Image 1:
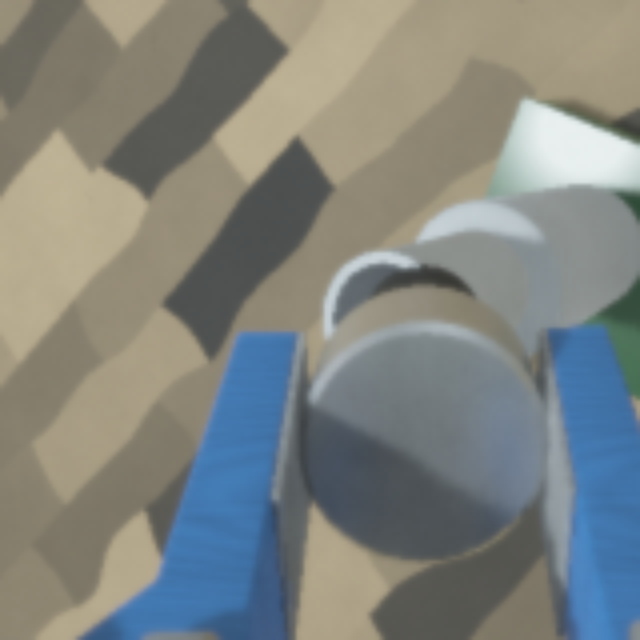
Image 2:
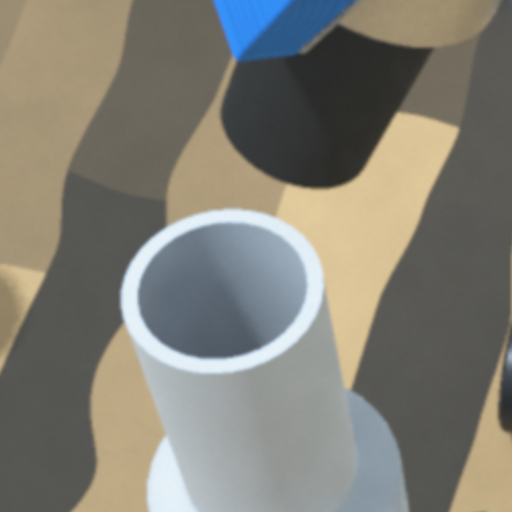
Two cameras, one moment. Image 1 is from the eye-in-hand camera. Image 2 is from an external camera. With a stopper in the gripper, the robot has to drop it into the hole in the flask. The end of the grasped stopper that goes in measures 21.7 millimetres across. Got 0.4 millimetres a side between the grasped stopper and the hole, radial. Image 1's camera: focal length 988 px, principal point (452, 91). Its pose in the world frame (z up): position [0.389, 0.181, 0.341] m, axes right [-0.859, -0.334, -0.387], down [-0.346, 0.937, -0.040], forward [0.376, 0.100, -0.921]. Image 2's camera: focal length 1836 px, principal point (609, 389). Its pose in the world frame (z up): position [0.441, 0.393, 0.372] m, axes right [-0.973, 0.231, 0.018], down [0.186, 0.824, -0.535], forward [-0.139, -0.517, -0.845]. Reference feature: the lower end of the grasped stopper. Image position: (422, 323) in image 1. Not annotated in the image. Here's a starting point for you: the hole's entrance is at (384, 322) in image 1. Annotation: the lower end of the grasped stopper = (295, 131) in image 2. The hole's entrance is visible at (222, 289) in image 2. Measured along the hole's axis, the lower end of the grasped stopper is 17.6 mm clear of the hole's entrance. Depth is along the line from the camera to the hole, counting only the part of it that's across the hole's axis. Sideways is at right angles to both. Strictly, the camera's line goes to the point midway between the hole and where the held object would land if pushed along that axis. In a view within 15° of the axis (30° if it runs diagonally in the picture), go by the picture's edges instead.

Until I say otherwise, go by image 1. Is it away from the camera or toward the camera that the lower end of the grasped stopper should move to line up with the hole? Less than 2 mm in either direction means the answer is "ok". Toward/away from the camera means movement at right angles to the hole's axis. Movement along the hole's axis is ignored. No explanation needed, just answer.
away
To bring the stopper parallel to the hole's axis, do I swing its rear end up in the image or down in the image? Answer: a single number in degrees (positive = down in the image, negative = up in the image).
-17
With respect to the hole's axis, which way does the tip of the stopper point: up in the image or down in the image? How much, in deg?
up, 17°
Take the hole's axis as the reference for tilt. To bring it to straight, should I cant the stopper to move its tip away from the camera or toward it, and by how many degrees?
Tip toward the camera, 20°
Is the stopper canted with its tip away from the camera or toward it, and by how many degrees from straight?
Tip away from the camera, 20°
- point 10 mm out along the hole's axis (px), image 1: (359, 332)
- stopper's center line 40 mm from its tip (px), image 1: (424, 425)
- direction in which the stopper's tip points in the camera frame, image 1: [-0.03, -0.09, 1.00]
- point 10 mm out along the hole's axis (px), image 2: (210, 243)
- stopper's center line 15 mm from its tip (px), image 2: (334, 47)
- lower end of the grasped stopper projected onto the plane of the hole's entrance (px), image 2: (312, 215)
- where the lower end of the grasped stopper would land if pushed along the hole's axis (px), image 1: (462, 306)
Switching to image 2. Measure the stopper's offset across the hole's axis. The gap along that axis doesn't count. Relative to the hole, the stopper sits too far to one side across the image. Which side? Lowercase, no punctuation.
right
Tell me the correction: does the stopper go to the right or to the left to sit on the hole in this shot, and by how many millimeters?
To the left, 13.8 millimeters
